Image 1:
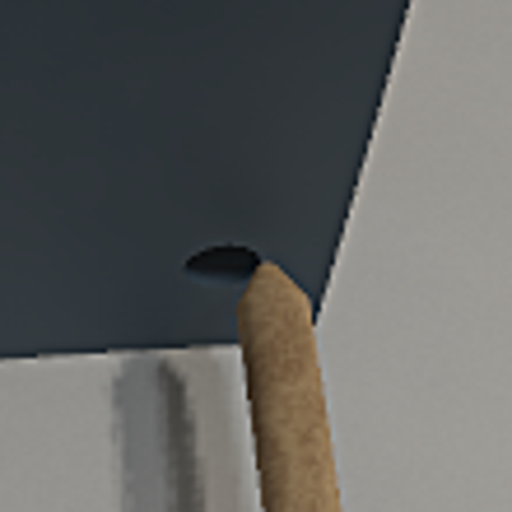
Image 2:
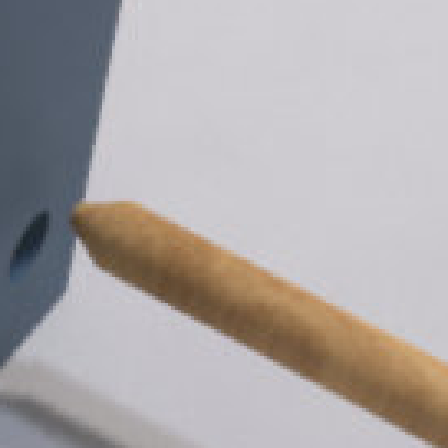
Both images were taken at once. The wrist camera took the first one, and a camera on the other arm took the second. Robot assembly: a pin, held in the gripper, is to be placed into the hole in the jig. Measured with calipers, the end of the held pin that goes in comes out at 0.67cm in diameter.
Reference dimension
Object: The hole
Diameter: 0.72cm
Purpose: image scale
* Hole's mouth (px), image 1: [222, 266]
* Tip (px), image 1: [266, 269]
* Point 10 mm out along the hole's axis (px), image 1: [237, 359]
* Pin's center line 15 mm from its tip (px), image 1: [288, 416]
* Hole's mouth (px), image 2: [29, 246]
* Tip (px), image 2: [75, 213]
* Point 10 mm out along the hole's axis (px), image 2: [128, 297]
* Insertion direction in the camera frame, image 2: [-0.80, -0.42, 0.43]
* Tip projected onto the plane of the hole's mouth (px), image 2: [52, 202]
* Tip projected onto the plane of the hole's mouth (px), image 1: [262, 248]
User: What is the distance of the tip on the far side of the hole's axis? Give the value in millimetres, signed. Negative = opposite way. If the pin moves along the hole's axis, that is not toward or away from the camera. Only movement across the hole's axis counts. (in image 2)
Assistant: +0.3
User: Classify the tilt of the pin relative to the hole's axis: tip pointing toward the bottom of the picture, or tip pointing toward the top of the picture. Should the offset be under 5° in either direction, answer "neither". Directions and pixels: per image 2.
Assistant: neither
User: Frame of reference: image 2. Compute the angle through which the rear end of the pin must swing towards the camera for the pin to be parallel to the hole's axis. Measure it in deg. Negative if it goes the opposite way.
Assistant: 0
